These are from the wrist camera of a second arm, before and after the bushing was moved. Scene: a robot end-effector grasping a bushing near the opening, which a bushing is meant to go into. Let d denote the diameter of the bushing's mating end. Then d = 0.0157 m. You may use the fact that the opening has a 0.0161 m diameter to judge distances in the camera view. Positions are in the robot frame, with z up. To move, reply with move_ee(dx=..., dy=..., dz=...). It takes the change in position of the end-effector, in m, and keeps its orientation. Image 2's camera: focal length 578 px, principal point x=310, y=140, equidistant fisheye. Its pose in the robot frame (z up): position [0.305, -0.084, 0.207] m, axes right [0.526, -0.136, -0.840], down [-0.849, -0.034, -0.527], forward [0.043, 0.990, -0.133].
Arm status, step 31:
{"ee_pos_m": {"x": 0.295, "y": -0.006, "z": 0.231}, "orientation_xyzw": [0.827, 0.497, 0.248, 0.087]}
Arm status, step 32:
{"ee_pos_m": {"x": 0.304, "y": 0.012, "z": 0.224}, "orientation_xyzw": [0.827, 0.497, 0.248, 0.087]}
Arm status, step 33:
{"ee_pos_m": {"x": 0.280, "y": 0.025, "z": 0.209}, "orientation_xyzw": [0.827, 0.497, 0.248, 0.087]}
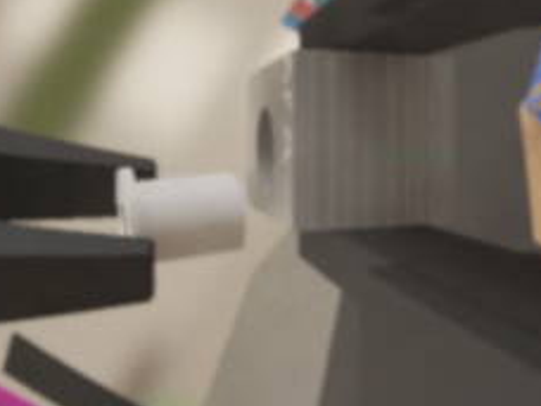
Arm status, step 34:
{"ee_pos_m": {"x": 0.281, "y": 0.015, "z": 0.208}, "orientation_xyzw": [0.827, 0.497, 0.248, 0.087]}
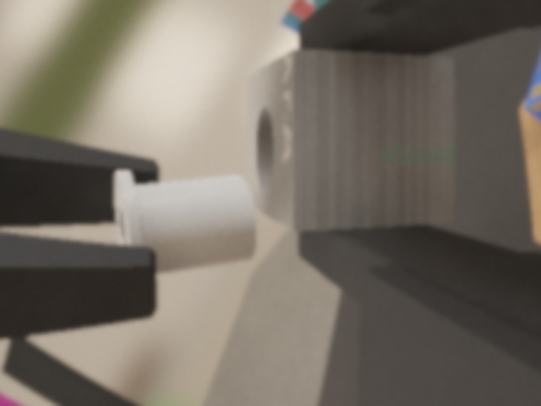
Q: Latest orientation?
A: [0.827, 0.497, 0.248, 0.087]
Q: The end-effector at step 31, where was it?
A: {"x": 0.295, "y": -0.006, "z": 0.231}
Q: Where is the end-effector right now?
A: {"x": 0.281, "y": 0.015, "z": 0.208}
